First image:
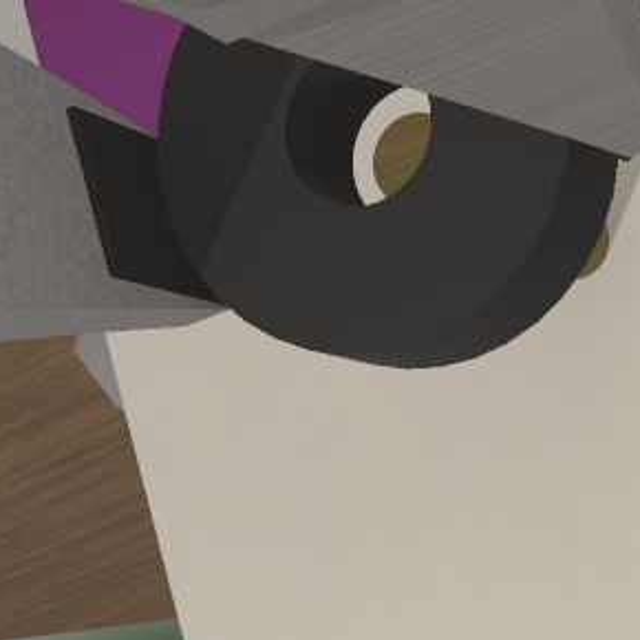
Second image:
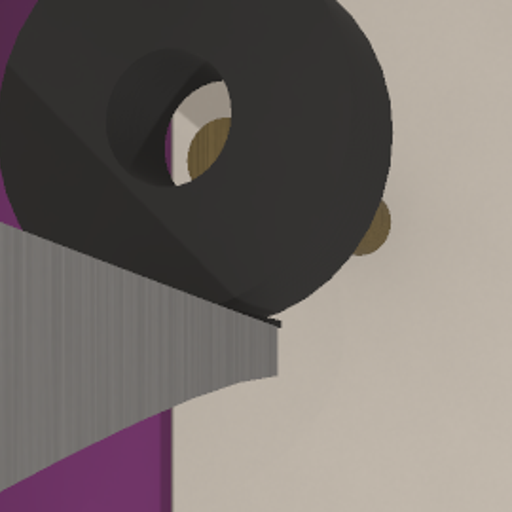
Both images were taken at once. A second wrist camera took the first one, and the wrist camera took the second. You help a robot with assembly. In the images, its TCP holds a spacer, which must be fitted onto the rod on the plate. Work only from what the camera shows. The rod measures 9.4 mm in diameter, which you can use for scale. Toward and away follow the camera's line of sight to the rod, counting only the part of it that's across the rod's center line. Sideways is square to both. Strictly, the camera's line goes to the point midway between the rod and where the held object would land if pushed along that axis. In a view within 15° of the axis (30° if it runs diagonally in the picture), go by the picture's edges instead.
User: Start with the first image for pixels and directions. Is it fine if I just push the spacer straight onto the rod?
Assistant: Yes. It's lined up and straight, so push it straight on.
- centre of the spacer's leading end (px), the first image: x=420, y=158
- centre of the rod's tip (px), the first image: x=416, y=160
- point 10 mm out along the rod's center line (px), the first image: x=366, y=134
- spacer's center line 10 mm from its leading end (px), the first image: x=370, y=132
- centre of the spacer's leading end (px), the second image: x=222, y=144
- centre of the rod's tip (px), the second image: x=224, y=158
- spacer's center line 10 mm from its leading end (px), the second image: x=179, y=123
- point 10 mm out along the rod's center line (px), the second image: x=181, y=138
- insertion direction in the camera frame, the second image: [0.26, 0.00, 0.97]
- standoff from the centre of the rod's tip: 1.7 mm
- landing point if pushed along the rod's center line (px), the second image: x=229, y=148
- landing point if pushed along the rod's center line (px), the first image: x=427, y=162
